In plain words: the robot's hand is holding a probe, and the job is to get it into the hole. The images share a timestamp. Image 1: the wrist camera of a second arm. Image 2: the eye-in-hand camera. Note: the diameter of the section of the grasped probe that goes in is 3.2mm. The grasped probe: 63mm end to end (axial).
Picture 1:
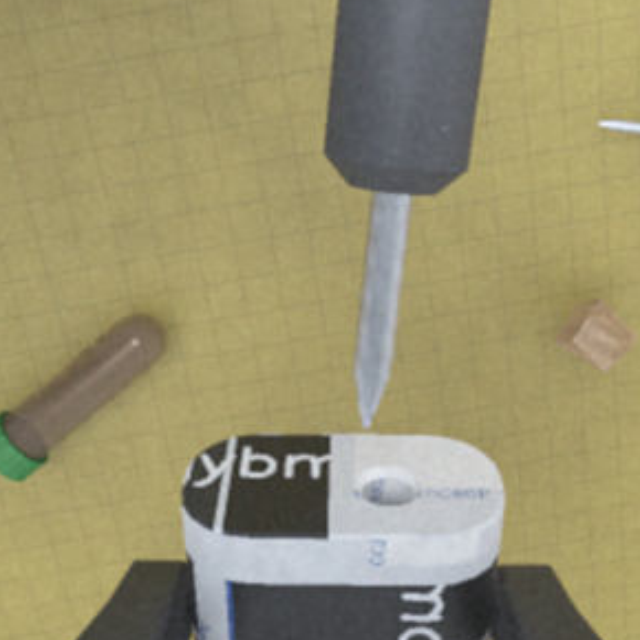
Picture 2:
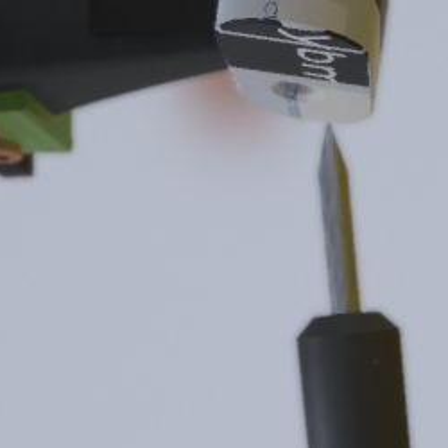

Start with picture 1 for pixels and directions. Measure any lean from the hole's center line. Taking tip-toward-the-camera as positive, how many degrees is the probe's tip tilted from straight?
14 degrees
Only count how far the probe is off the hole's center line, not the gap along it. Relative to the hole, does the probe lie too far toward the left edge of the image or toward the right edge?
It lies too far toward the left edge.
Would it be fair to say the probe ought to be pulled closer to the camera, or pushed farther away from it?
pulled
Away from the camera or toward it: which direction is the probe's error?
Away from the camera.
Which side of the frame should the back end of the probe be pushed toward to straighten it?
Left
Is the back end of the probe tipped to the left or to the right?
right
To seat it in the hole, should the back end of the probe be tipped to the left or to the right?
left
